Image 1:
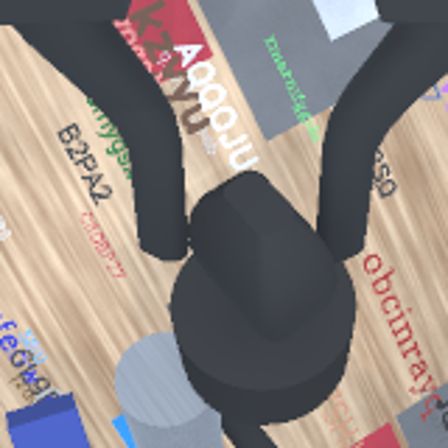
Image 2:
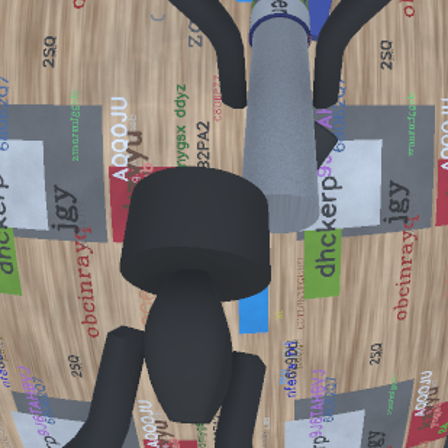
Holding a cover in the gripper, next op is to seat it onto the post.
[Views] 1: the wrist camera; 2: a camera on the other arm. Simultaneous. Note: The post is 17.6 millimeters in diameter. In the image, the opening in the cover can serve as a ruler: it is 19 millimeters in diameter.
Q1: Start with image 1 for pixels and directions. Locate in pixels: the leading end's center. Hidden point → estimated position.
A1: [264, 346]
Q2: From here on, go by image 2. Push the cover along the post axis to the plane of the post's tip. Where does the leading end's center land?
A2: [200, 199]
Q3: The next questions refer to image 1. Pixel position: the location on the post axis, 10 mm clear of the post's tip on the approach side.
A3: [159, 352]
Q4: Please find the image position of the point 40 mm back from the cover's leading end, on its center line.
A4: [259, 218]
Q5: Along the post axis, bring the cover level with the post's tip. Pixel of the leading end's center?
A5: [264, 350]
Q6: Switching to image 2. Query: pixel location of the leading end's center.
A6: [199, 206]
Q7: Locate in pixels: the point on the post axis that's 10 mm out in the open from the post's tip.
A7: [279, 256]
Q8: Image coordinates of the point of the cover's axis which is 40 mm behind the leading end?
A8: [190, 403]
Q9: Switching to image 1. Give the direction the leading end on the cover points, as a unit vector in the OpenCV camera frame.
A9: [0.03, 0.51, 0.86]
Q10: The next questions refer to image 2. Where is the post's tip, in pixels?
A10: [279, 215]
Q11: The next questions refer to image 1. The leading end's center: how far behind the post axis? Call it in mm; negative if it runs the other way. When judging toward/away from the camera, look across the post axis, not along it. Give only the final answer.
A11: 3.7
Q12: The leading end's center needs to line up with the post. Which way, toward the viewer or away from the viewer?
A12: Toward
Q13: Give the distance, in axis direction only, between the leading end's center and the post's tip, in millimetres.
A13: 1.6 mm
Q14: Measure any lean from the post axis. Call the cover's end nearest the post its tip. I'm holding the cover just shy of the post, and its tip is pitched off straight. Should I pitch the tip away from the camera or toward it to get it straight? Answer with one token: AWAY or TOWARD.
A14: TOWARD
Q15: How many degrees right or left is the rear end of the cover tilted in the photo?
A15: 2° left.
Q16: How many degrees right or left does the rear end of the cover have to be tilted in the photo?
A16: 2° right.
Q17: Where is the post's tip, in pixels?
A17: [165, 378]
